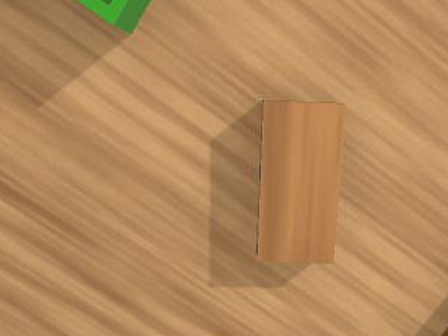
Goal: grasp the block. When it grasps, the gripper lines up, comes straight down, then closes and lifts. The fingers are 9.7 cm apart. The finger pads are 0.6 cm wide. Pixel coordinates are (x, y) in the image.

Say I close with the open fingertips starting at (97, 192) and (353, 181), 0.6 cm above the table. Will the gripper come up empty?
No.
